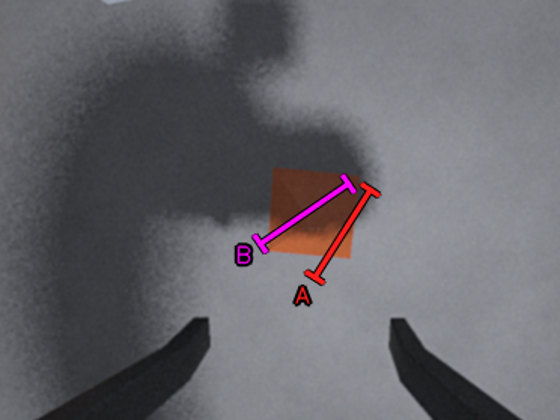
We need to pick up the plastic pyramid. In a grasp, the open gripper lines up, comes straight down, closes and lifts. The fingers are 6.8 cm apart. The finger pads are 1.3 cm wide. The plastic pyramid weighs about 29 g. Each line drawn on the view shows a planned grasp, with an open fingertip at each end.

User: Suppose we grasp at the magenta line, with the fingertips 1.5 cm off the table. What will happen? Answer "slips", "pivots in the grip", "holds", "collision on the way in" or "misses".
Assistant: slips
